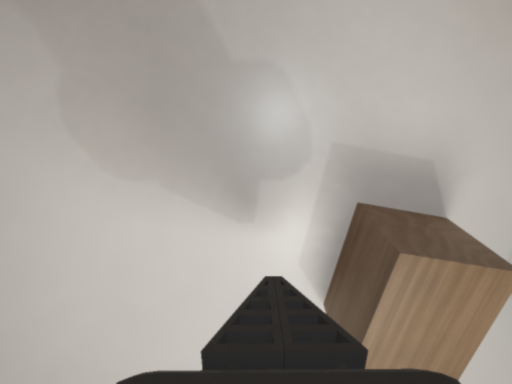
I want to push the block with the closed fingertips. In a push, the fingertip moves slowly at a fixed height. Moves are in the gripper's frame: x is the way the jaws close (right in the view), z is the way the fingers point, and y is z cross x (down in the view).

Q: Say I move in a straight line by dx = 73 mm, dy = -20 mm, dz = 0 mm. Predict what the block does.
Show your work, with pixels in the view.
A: The push goes from (273, 286) to (416, 253).
In the view, it goes mostly right.
The center of mass is at (400, 292). Projected to the push's height, it's at (410, 305).
The push's line passes above the center of mass.
Pushing right, above the center of mass, turns it clockwise.
Answer: It slides, and turns clockwise by about 35° (seen from above).

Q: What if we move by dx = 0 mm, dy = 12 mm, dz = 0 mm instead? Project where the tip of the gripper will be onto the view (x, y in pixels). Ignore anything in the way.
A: (272, 304)
